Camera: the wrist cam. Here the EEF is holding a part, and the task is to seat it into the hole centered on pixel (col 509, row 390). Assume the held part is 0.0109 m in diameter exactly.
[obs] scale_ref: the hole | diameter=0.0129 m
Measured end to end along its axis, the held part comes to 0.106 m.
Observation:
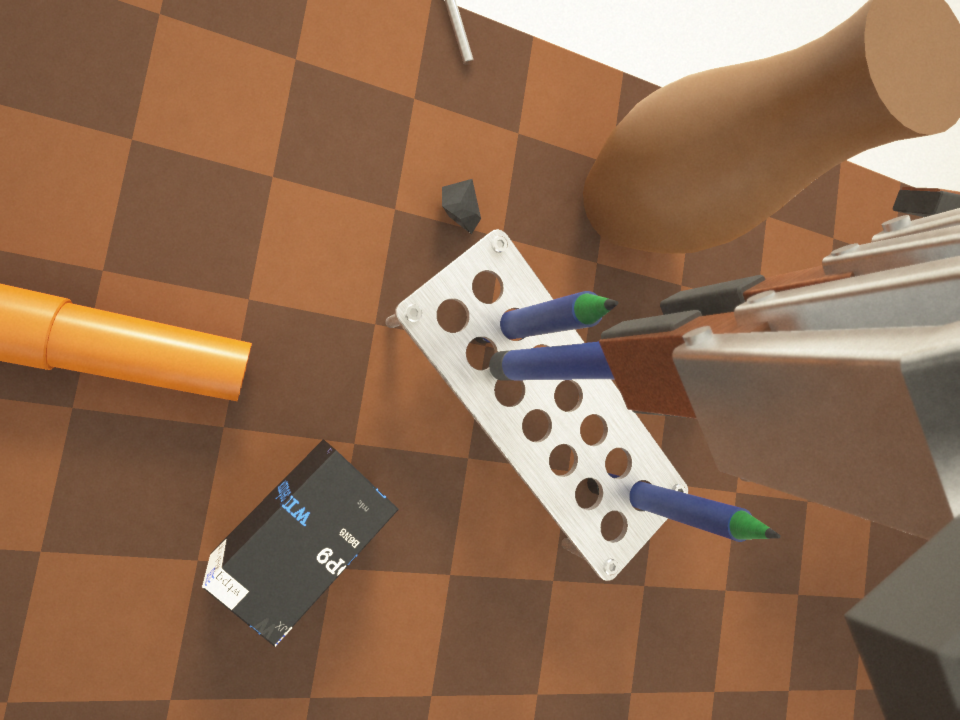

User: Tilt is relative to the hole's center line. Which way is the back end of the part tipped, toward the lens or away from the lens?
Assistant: Away from the lens
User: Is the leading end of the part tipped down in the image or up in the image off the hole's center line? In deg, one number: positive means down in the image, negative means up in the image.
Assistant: 0
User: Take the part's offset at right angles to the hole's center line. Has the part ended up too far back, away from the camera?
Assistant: No
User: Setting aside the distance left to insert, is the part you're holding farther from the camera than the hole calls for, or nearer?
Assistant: Nearer
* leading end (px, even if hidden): (500, 365)
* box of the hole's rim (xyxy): [494, 373, 525, 407]
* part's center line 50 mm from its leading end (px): (582, 361)
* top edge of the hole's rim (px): (509, 373)
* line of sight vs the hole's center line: 23°
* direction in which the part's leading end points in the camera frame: [-0.47, 0.04, 0.88]
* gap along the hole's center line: 3.0 mm
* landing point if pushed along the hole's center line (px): (497, 366)
